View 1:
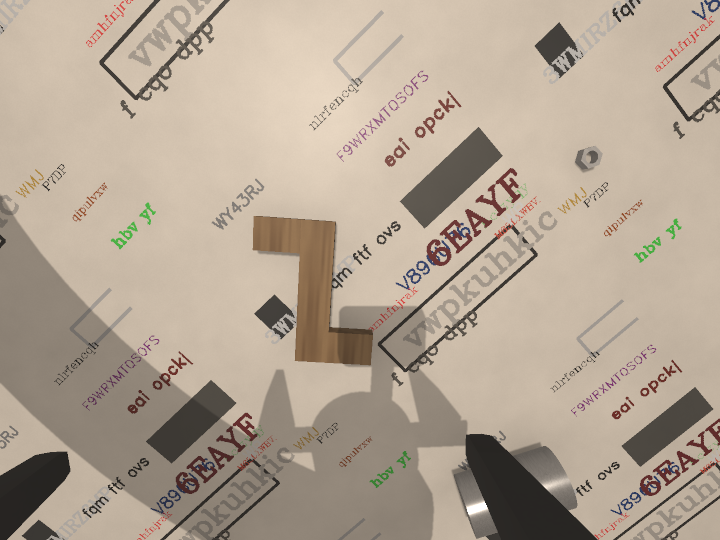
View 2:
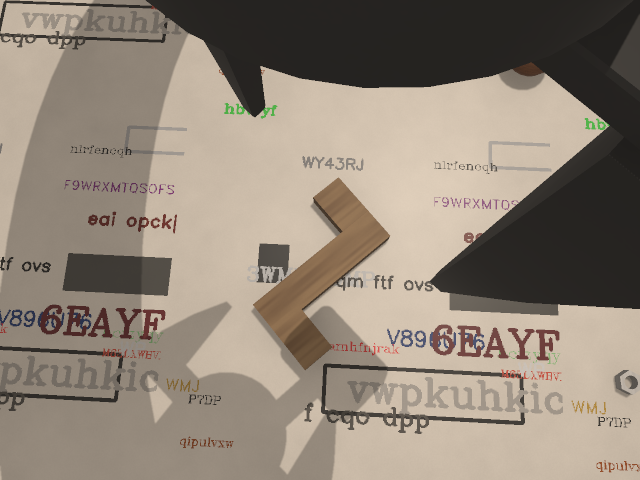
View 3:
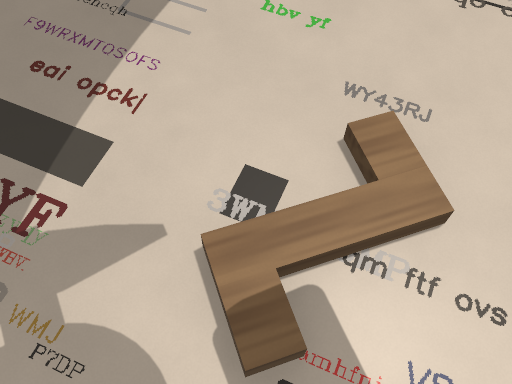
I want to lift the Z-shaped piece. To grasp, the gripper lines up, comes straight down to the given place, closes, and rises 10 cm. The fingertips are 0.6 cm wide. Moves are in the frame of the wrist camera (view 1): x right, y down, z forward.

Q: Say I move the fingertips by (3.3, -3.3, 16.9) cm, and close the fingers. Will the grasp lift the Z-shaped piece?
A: No.

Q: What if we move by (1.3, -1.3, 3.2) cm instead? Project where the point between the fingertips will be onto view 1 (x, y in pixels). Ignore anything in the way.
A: (340, 353)

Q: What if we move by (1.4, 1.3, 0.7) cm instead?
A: (339, 496)

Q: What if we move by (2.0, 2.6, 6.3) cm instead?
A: (363, 436)

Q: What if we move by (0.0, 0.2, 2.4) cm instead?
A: (291, 414)
